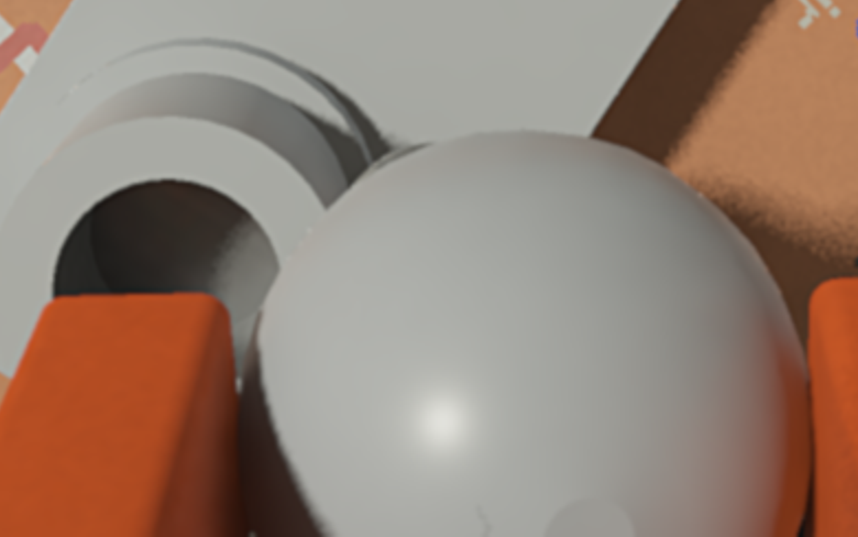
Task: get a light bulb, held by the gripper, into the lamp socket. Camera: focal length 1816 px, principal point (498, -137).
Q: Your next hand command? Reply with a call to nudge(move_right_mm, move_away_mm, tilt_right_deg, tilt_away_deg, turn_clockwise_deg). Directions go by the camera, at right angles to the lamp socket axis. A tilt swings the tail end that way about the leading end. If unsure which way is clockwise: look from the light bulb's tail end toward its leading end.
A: nudge(-16.4, 7.2, -8, 2, 0)
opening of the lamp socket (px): (167, 291)
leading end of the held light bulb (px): (433, 240)
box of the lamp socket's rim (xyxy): [52, 178, 282, 402]
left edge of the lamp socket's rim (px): (54, 268)
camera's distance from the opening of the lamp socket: 12.6 cm
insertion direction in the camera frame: [-0.04, -0.08, 1.00]
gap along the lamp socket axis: 1 mm
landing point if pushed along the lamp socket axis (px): (433, 236)
